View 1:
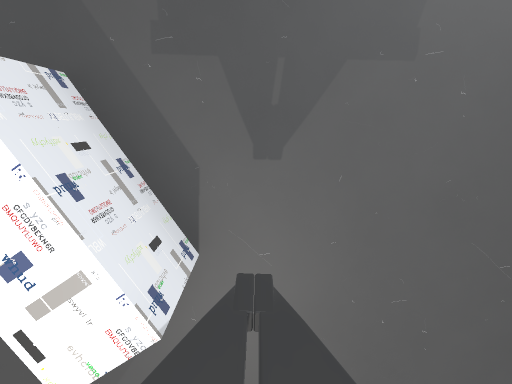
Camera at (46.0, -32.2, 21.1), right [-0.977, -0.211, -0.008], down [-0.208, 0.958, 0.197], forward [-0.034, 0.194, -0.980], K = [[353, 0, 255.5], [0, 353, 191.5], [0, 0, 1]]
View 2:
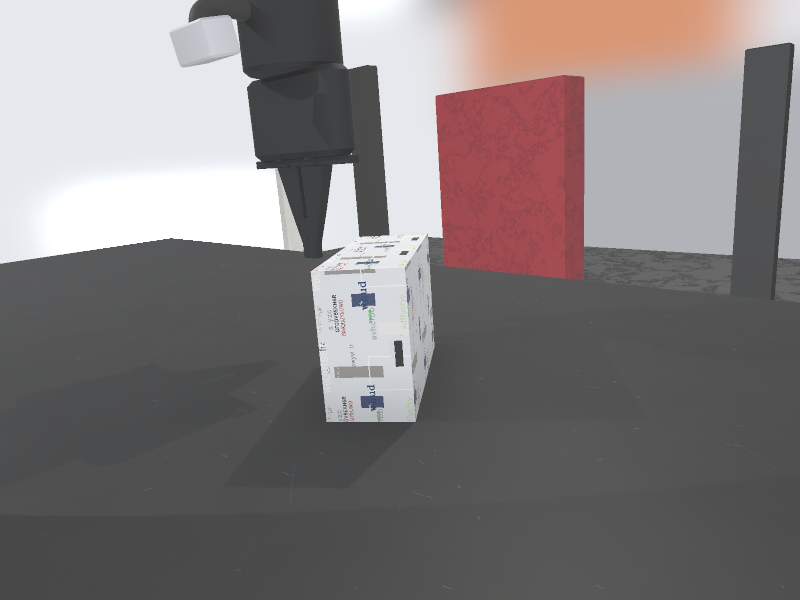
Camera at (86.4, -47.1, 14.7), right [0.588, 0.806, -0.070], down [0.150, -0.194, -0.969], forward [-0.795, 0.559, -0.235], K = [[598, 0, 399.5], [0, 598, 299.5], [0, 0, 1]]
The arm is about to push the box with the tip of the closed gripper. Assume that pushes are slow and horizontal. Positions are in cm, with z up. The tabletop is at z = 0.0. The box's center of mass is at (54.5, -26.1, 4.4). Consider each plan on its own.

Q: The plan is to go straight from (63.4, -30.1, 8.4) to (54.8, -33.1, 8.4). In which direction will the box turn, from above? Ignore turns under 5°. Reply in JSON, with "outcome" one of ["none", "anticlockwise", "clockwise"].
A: {"outcome": "clockwise"}

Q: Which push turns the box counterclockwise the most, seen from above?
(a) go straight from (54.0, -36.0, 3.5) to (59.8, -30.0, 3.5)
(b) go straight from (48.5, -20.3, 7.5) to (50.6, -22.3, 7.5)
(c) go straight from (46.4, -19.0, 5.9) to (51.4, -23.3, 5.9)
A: (a)
